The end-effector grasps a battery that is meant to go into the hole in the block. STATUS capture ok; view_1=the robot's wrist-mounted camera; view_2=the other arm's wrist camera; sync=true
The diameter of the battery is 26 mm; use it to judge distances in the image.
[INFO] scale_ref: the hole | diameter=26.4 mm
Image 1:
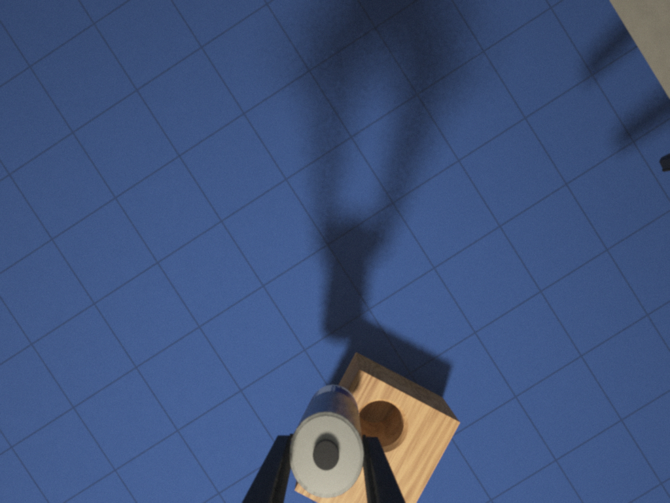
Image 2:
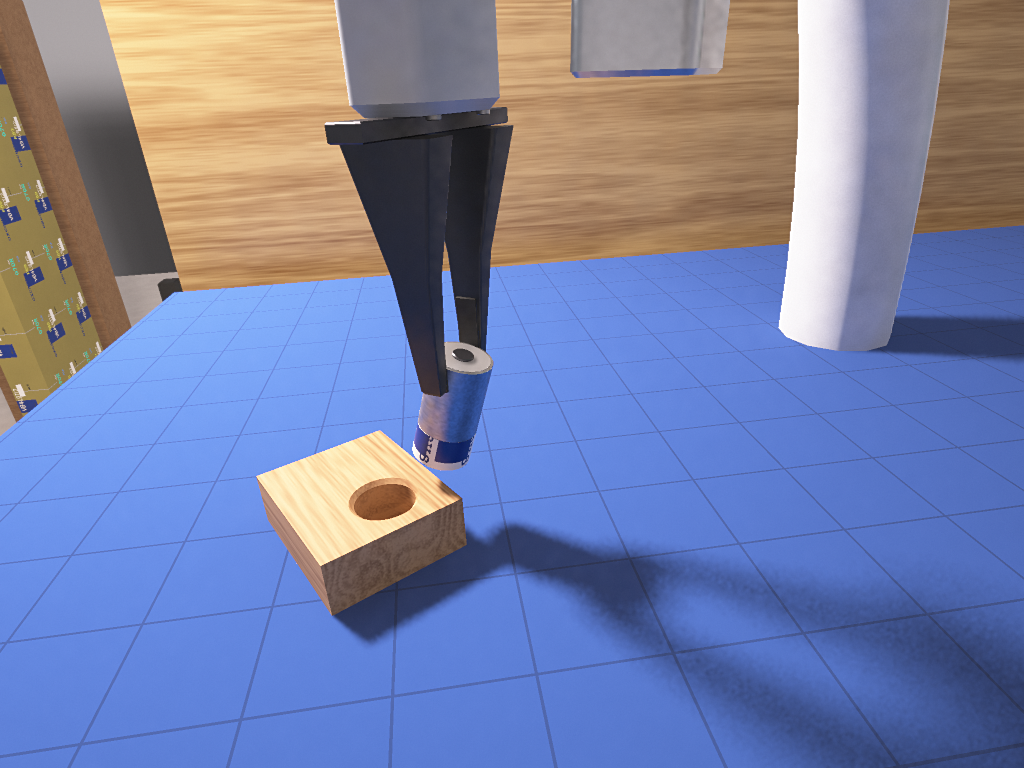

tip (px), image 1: (333, 412)
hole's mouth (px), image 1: (380, 425)
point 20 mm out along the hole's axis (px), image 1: (387, 452)
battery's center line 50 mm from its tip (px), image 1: (326, 453)
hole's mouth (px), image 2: (384, 497)
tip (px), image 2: (441, 452)
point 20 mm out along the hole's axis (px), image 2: (378, 458)
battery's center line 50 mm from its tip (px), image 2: (462, 356)
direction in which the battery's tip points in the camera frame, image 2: [-0.23, 0.84, 0.50]
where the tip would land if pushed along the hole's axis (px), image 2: (443, 472)
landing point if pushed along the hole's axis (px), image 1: (333, 400)
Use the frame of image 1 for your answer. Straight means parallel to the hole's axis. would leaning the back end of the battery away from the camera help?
yes
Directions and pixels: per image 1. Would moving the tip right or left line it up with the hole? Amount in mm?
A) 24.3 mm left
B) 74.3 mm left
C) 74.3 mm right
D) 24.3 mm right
D
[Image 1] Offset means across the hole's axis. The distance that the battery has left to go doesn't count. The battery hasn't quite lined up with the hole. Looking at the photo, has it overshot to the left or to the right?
It has overshot to the left.
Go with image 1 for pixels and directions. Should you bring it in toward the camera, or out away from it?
Out away from it
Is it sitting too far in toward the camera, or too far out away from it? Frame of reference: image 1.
Too far in toward the camera
